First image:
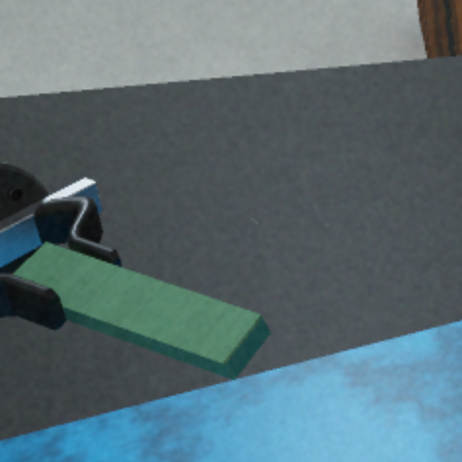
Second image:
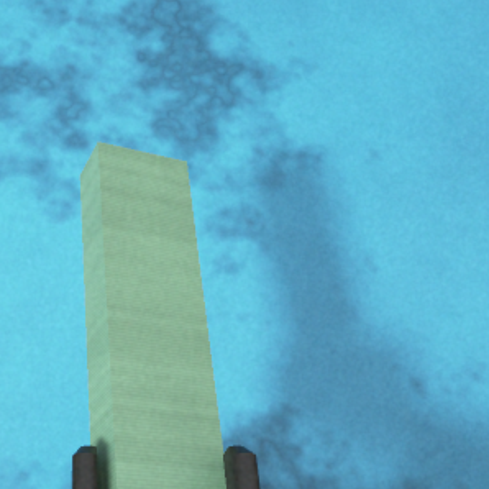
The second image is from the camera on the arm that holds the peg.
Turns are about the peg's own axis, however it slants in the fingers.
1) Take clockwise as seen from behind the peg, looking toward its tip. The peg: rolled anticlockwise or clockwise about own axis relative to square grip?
Clockwise
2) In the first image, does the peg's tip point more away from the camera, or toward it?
Toward
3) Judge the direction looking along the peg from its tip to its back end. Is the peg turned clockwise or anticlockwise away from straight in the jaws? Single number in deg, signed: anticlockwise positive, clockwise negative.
18.6
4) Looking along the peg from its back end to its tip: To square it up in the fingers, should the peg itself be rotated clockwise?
No
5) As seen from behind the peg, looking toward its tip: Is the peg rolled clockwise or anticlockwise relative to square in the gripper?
Clockwise
